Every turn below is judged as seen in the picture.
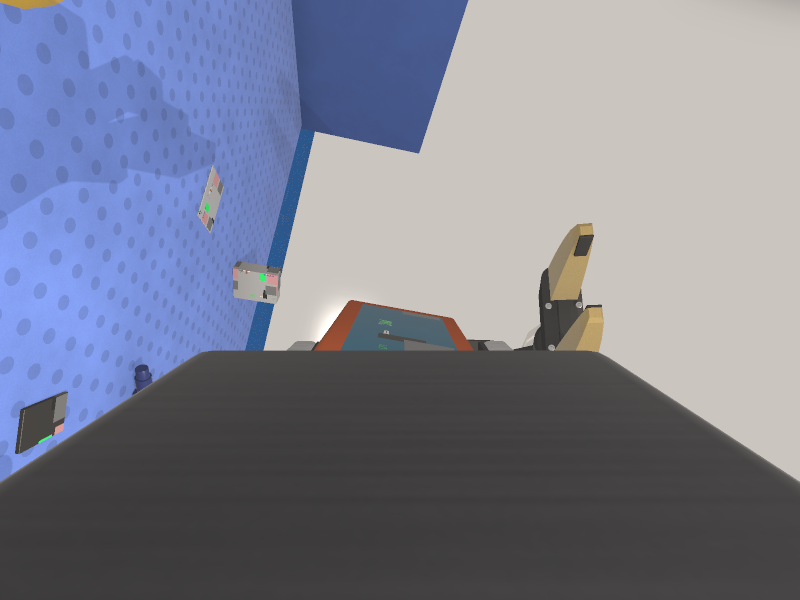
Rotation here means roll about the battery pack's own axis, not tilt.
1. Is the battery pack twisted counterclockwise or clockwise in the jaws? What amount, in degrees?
Clockwise, 10°

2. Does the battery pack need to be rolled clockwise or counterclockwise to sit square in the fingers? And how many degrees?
Counterclockwise, 10°
